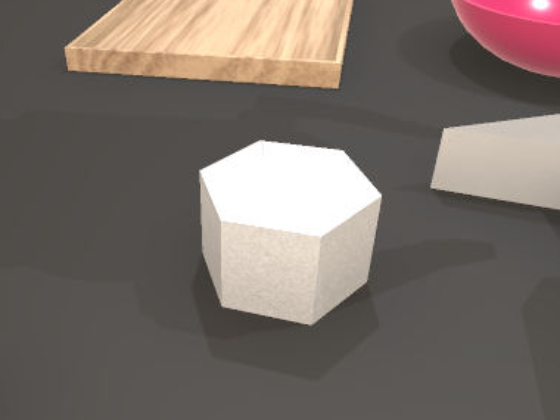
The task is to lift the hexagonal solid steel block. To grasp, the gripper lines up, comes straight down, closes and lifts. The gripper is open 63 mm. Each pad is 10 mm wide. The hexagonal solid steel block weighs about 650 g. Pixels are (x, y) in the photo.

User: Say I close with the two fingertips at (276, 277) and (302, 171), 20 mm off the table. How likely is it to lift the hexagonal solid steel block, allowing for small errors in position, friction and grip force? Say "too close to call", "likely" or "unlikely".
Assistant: likely
